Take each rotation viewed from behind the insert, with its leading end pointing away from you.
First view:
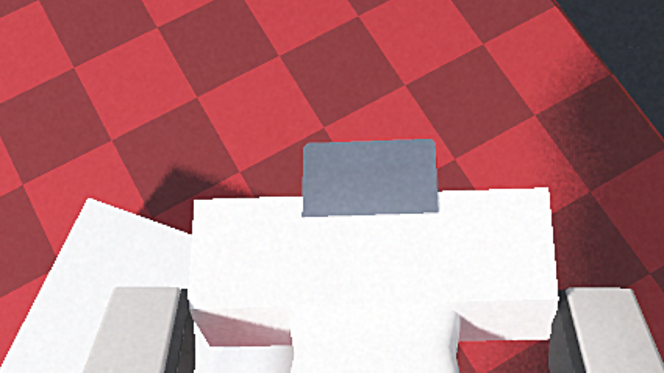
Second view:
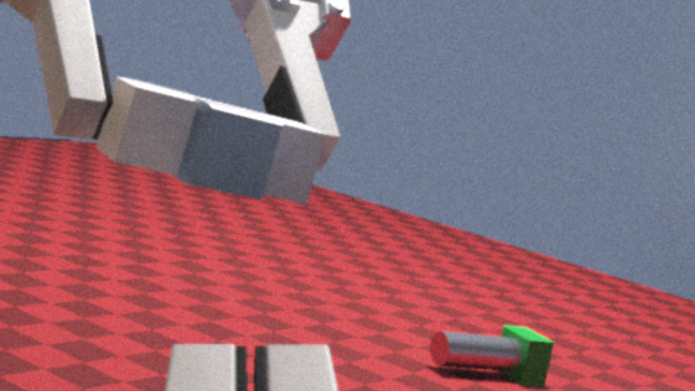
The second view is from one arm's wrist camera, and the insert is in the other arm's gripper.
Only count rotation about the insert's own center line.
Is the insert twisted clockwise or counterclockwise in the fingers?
counterclockwise
